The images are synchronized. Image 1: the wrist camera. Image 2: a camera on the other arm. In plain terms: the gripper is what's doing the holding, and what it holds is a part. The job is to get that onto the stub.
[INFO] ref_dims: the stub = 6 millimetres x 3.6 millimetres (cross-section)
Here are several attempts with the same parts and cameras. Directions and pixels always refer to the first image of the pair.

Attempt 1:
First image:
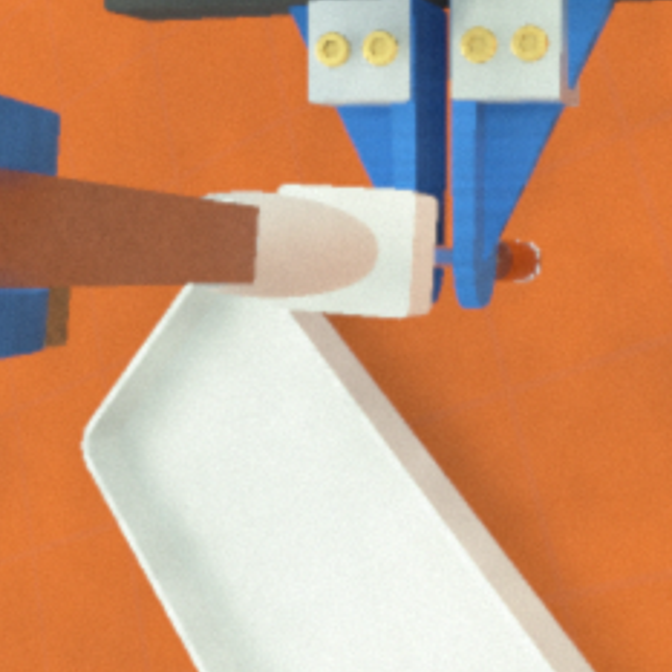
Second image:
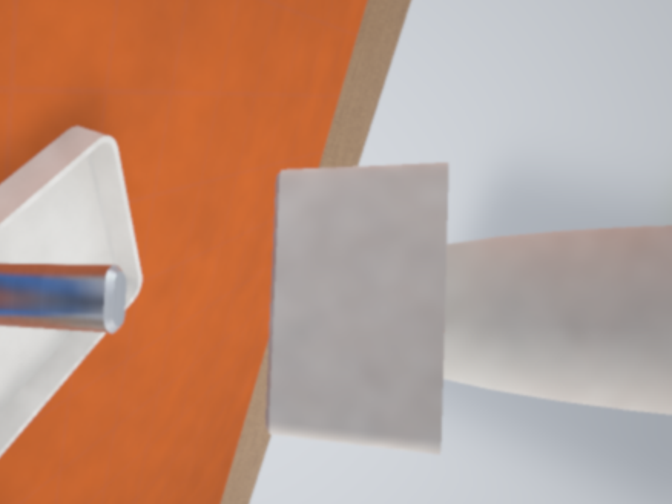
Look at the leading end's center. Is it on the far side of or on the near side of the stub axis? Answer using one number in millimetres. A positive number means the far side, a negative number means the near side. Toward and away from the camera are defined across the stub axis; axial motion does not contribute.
0.0
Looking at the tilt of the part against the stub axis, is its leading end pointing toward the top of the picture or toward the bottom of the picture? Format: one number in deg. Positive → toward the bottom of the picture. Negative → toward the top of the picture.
0
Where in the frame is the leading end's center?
(369, 251)
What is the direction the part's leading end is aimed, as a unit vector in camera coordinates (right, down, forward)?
[0.27, 0.04, 0.96]

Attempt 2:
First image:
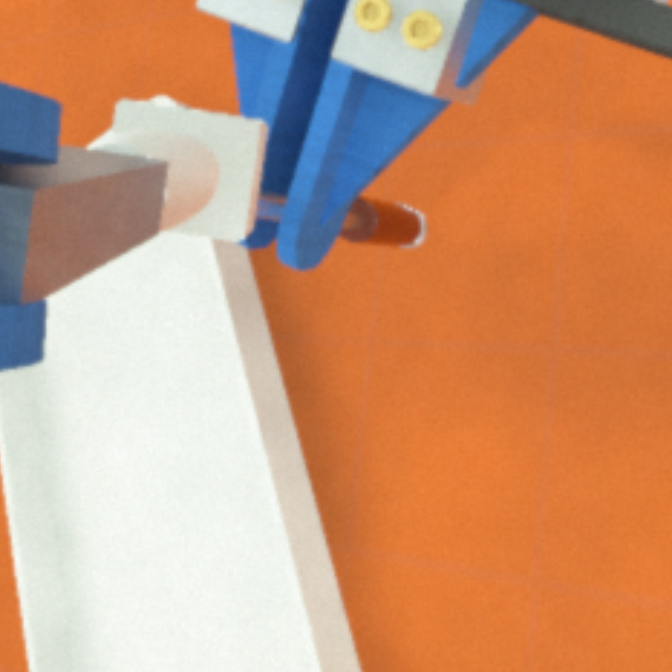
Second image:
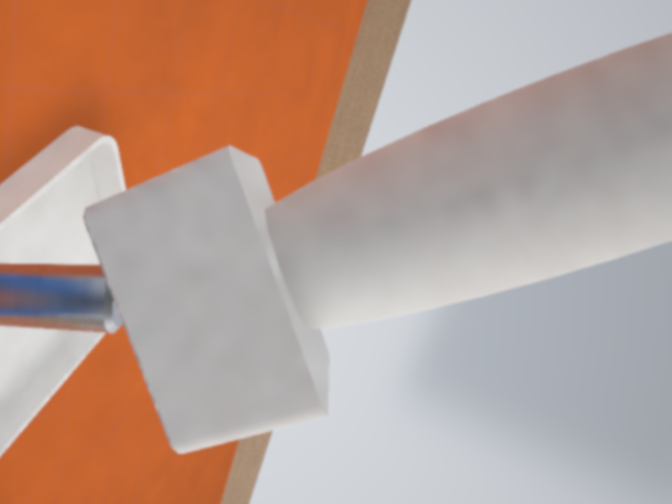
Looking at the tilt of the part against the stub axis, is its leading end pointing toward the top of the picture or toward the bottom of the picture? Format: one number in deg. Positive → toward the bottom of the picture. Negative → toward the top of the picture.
-5
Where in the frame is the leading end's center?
(194, 167)
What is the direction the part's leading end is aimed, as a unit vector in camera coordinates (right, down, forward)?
[-0.05, -0.11, 0.99]
